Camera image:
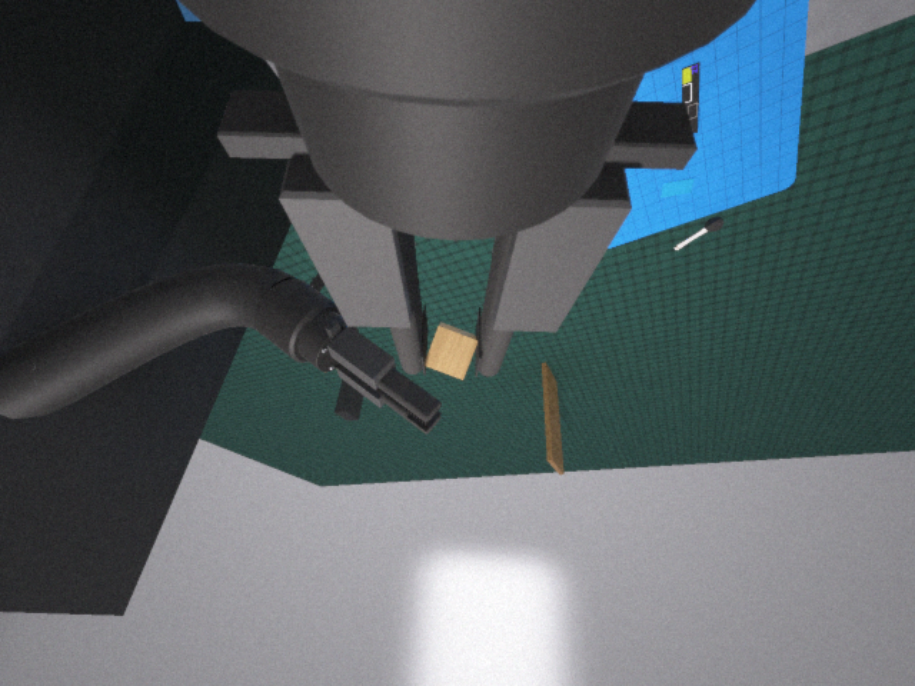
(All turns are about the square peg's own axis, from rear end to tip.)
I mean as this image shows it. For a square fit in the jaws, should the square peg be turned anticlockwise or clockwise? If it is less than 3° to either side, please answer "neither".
Anticlockwise
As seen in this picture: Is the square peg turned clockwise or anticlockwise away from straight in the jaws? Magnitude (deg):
19° clockwise
